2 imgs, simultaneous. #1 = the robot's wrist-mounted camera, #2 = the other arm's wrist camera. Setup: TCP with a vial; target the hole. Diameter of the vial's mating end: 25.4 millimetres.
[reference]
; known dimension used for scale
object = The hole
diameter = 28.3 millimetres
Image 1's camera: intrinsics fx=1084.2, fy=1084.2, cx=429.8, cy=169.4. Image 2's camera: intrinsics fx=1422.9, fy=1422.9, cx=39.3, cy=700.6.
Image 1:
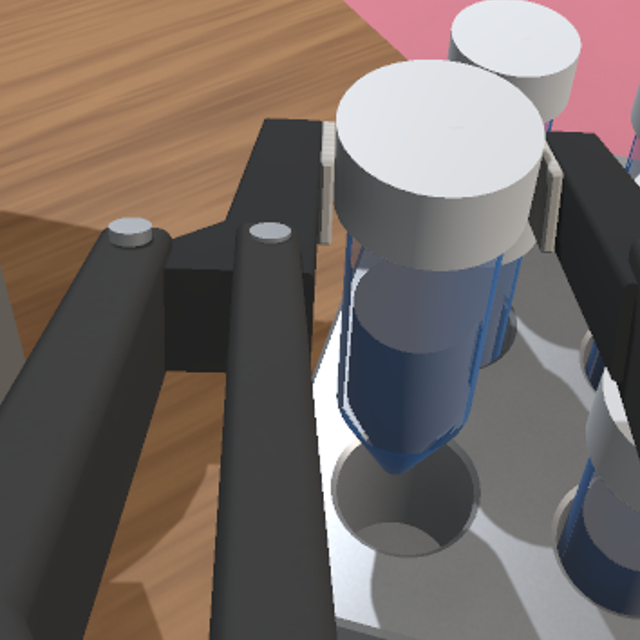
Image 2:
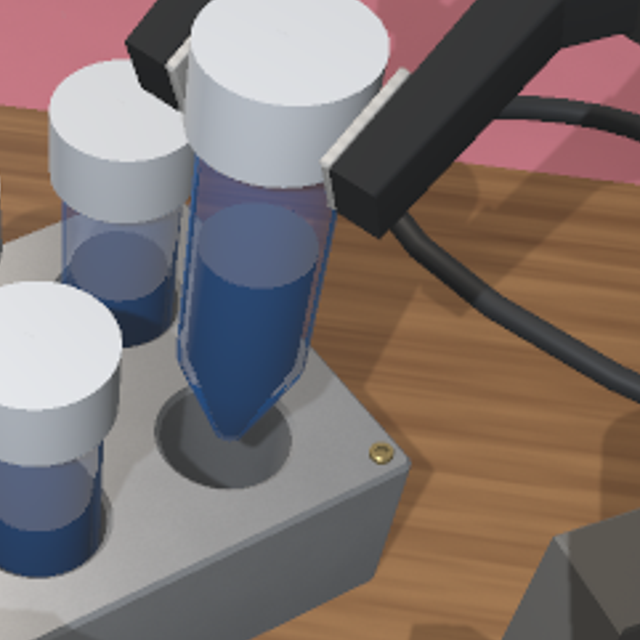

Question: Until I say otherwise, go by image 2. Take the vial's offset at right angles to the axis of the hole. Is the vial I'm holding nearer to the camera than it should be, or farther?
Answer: It's nearer than it should be.
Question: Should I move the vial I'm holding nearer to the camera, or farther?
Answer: I should move it farther.
